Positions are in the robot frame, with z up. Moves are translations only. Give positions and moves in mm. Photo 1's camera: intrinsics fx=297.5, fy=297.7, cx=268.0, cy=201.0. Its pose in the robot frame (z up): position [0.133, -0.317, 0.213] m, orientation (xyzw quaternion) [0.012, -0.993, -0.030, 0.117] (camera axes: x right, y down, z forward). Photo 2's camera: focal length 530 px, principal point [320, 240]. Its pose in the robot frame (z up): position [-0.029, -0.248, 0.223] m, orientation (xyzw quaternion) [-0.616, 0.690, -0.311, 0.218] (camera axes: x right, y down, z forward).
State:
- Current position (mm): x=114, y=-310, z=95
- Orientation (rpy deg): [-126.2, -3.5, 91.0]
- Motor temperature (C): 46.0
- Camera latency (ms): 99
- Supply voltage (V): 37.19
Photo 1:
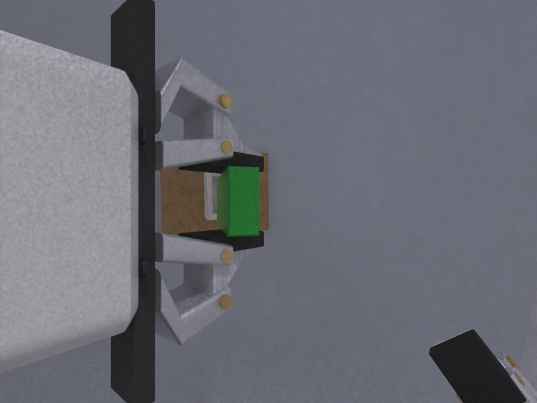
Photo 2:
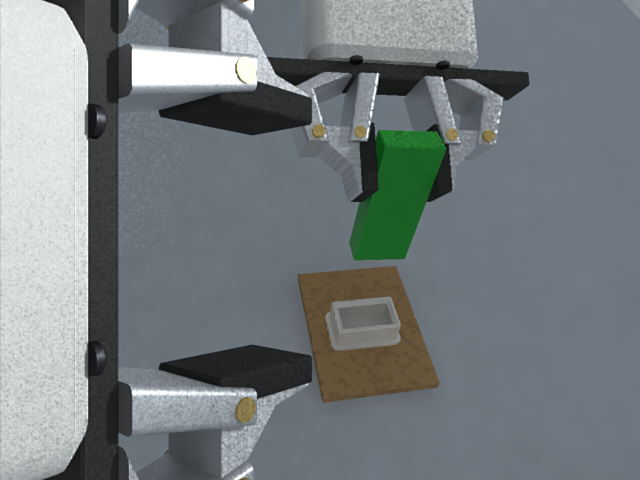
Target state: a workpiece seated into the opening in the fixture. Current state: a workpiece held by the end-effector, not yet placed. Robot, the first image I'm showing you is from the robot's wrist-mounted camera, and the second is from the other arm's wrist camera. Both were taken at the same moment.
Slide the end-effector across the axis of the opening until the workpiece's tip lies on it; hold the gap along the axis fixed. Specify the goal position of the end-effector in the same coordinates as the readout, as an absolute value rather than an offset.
x=113, y=-311, z=95
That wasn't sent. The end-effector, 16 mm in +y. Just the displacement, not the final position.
x=0, y=16, z=0
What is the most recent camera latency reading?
99 ms
